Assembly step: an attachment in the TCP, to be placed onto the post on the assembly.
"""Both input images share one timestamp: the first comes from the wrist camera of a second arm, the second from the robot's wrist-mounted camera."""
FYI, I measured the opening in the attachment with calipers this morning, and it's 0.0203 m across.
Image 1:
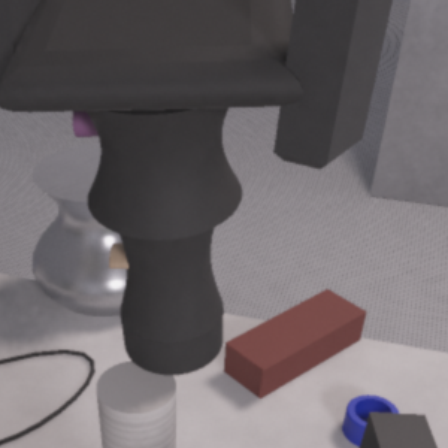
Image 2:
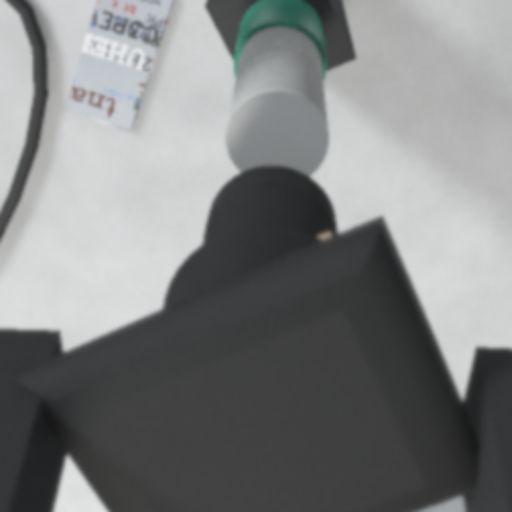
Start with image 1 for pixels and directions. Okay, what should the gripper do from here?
Swing the attachment's rear end 2.8° right and 4.7° to the far side, pivoting on its leading end. Move the attachment 10 mm left and 14 mm to the near side. Then guide it straight on.
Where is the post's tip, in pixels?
[136, 386]
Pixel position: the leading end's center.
[173, 341]
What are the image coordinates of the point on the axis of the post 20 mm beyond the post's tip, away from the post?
[132, 319]
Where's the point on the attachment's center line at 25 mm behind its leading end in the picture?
[168, 261]
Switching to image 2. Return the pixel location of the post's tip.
[277, 140]
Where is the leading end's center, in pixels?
[272, 226]
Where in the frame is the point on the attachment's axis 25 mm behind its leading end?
[269, 278]
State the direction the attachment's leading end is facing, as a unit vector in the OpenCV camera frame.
[0.02, -0.50, 0.87]
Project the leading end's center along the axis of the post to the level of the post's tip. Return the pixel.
[272, 220]
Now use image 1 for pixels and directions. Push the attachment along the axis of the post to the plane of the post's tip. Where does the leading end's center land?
[173, 348]
